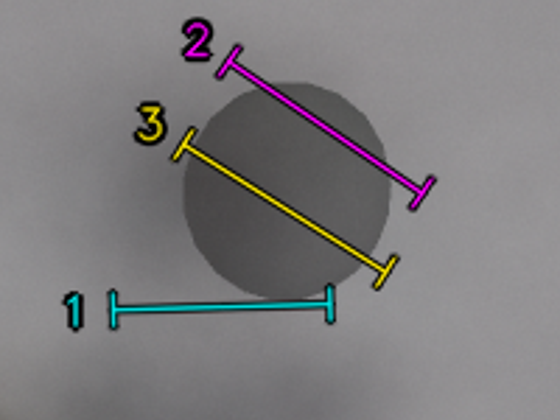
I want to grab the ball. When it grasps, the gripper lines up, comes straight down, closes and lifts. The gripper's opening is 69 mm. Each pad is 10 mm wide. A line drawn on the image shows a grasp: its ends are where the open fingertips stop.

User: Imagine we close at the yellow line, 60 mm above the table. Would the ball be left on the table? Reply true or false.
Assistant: true
